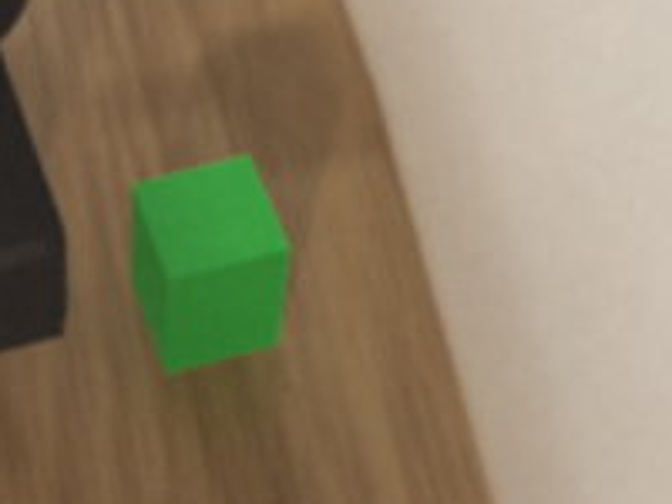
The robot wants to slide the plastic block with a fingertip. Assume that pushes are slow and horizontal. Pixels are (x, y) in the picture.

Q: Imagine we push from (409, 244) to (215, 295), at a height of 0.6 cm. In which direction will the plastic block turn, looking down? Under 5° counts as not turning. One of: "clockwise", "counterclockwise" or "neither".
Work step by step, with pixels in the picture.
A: In the picture, it goes mostly left.
The center of mass is at (206, 265). Projected to the push's height, it's at (204, 298).
The push's line passes through the center of mass.
Pushing left, through the center of mass, slides it with almost no turn.
Answer: neither
